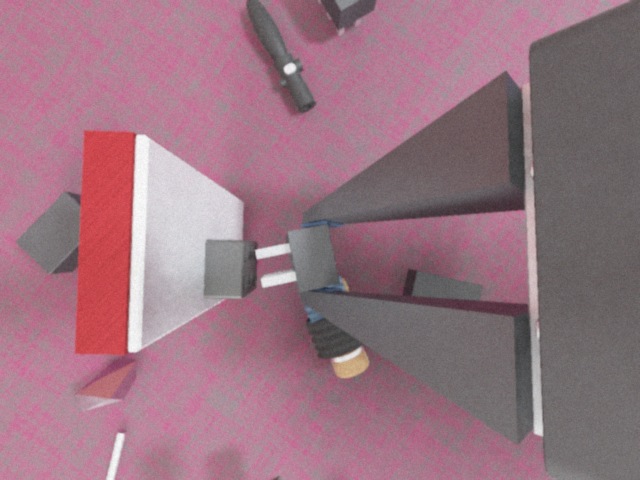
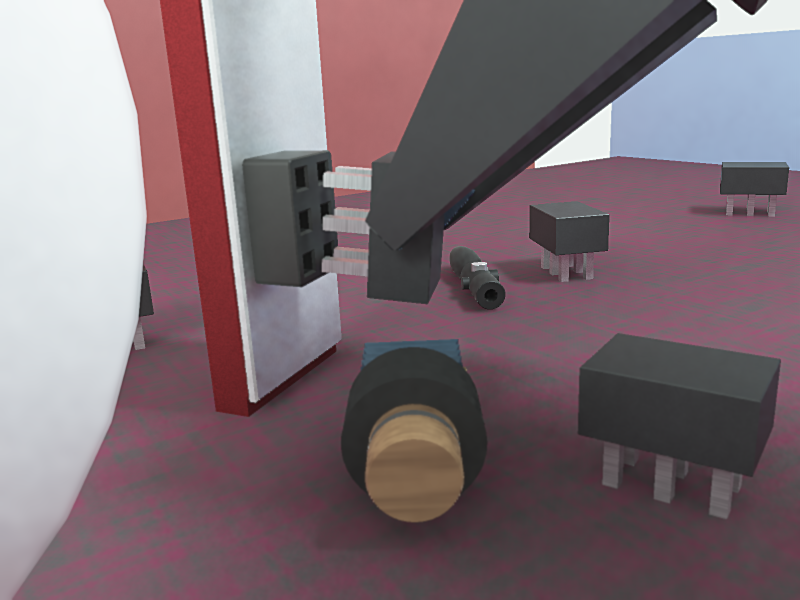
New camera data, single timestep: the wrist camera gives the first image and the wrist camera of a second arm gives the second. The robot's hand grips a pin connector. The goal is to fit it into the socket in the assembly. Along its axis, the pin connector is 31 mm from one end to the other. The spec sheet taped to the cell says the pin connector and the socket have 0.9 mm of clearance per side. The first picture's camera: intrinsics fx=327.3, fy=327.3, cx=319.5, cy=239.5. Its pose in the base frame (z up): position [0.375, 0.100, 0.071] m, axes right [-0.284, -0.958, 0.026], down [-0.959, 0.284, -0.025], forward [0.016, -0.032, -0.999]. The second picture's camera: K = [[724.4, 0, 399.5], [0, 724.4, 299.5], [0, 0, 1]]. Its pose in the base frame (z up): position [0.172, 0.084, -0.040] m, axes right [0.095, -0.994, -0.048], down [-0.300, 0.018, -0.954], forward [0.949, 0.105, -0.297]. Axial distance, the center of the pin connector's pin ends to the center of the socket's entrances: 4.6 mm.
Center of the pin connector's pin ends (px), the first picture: [261, 267]
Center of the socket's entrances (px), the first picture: [250, 267]
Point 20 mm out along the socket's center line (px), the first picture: [294, 268]
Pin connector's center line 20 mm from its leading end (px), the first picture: [304, 258]
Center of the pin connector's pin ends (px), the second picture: [330, 218]
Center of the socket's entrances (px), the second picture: [316, 217]
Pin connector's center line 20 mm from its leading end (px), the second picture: [399, 224]
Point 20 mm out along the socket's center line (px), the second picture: [379, 219]
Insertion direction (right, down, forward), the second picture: [-0.92, -0.08, 0.39]
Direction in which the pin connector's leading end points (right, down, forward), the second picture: [-0.98, -0.10, 0.16]
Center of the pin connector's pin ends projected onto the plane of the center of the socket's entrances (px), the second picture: [316, 217]
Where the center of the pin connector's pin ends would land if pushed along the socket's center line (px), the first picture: [250, 267]

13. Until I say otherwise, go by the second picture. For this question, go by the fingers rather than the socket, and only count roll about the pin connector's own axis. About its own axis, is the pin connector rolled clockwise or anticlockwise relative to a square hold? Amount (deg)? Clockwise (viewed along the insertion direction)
Anticlockwise, 2 degrees

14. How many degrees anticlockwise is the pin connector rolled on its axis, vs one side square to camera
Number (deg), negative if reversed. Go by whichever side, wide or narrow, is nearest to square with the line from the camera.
13

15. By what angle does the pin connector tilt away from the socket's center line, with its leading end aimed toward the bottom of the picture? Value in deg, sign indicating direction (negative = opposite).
-3

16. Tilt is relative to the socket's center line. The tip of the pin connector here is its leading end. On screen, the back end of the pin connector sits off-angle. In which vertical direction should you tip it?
Up

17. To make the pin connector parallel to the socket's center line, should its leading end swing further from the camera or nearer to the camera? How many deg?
Further, 14 degrees

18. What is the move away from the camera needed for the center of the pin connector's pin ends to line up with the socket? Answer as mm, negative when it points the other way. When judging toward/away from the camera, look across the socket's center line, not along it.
0.0

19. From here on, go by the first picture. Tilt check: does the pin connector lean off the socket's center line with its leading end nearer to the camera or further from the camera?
Nearer

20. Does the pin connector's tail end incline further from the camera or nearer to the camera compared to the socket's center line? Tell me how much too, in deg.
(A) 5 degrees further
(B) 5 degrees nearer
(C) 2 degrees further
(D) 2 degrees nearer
A

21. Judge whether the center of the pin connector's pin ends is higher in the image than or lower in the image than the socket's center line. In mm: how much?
0.0 mm
